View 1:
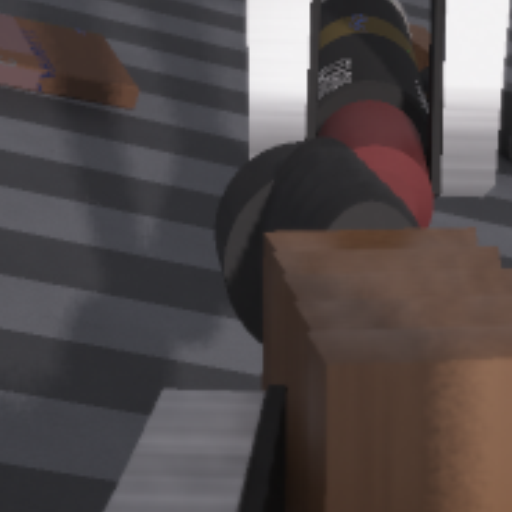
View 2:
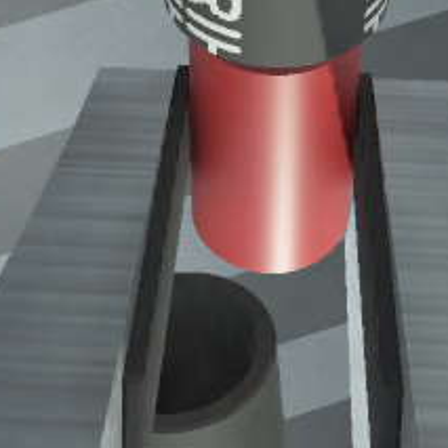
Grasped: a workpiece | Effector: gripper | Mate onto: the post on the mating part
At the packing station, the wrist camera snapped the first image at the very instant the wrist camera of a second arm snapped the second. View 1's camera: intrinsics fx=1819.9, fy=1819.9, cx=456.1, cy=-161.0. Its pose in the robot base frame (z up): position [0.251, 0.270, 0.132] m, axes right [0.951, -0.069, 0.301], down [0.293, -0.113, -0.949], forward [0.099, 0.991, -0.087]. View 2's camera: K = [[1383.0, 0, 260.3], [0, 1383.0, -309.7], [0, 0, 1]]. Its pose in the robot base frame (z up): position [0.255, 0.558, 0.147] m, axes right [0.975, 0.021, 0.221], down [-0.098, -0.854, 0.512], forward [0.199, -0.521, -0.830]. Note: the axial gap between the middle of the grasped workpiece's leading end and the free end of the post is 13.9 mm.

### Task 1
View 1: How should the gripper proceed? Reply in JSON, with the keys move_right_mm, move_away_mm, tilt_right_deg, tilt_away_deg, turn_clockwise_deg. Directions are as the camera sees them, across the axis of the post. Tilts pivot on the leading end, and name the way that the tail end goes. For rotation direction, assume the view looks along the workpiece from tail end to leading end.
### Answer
{"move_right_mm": 7.6, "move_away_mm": 2.7, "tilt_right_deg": -6, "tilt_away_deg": 8, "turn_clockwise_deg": 0}
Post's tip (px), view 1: [374, 209]
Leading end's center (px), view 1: [301, 228]
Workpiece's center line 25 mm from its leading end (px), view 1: [328, 274]
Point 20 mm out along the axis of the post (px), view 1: [380, 269]
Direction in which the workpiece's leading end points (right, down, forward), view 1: [-0.17, 0.05, 0.98]
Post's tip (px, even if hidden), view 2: [269, 221]
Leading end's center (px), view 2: [177, 345]
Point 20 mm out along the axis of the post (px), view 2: [265, 370]
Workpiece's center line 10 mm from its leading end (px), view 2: [187, 429]
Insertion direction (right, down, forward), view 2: [0.02, -0.87, -0.50]
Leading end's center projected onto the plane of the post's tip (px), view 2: [174, 238]
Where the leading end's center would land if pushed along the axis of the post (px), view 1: [303, 189]
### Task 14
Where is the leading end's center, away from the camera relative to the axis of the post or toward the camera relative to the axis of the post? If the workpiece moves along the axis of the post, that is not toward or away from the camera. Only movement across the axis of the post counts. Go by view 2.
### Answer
Toward
